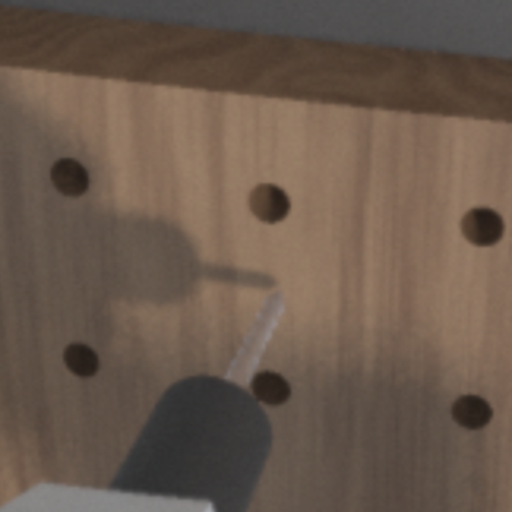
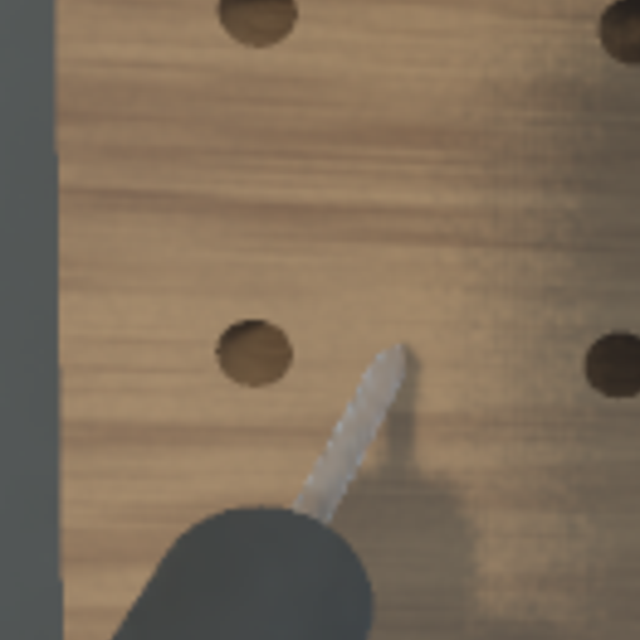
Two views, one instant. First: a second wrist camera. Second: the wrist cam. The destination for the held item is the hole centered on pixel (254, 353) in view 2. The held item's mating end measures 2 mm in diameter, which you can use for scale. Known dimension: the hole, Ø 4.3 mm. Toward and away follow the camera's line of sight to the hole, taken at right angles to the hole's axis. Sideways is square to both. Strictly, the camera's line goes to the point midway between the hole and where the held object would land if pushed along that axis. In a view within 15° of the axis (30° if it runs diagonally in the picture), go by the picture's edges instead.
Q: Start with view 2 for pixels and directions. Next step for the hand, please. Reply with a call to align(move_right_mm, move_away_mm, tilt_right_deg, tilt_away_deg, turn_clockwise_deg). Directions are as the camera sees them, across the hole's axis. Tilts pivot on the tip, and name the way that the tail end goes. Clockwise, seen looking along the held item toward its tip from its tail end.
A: align(-7.3, 4.7, 3, 0, 0)
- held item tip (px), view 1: [281, 290]
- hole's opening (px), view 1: [269, 203]
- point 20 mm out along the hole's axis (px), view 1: [214, 295]
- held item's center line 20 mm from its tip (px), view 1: [234, 386]
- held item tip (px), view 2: [400, 345]
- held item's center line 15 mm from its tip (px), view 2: [333, 471]
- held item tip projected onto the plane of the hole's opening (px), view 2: [405, 333]
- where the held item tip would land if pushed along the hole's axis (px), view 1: [284, 283]
